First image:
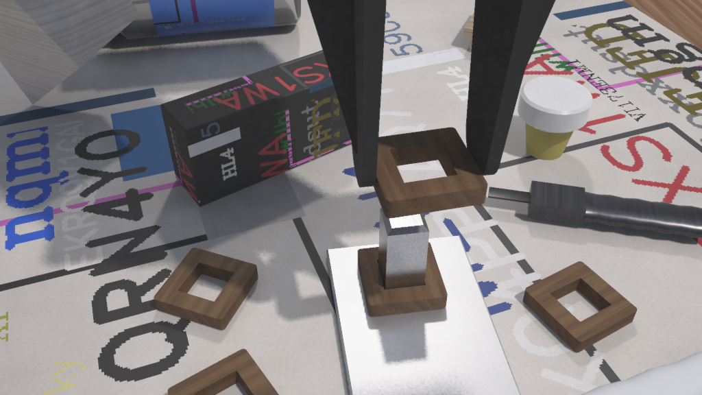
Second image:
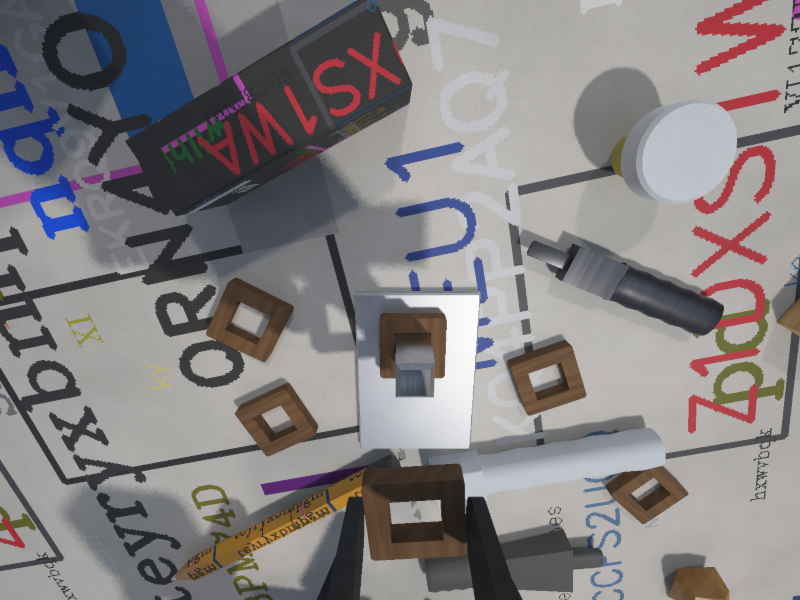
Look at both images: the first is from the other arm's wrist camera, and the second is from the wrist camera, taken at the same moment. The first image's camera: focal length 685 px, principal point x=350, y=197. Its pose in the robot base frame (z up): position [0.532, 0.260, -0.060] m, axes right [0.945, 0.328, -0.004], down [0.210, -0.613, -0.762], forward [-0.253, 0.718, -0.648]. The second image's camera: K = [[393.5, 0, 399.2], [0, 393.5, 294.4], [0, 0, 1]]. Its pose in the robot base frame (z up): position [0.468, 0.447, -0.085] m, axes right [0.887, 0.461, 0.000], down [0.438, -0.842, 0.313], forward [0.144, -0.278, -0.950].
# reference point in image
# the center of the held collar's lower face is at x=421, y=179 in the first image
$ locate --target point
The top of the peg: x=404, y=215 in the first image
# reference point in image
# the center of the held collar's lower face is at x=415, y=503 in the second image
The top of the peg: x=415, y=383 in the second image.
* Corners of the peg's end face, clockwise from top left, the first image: x=386, y=207, x=416, y=204, x=423, y=224, x=391, y=228
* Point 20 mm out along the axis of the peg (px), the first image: x=408, y=157
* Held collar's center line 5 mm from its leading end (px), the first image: x=422, y=162
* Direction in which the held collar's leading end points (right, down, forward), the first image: [0.00, 0.75, 0.66]
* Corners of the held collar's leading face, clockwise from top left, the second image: x=362, y=468, x=461, y=462, x=463, y=535, x=372, y=541
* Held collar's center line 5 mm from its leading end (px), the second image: x=415, y=521
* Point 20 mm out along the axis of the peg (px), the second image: x=418, y=426
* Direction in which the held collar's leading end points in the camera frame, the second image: [0.00, -0.32, 0.95]
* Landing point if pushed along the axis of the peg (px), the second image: x=411, y=432
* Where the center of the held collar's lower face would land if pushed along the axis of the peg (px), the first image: x=414, y=260
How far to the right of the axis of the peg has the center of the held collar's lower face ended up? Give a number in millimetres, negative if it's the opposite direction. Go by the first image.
+4
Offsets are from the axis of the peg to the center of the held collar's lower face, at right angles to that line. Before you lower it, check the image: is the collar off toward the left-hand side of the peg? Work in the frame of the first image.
No
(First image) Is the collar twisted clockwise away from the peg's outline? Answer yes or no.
No
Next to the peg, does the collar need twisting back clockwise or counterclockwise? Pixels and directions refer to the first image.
clockwise
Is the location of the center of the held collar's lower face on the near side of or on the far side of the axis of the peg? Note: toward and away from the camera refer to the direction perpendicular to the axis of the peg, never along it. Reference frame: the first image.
Near side
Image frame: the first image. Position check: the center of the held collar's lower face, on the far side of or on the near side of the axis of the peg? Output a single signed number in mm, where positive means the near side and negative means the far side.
+17
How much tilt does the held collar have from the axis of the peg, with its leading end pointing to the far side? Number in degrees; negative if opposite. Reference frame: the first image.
+1
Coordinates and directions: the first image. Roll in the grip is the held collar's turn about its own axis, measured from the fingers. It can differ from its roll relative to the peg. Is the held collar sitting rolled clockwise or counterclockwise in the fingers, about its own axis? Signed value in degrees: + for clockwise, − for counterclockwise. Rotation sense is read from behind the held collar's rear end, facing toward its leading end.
-4
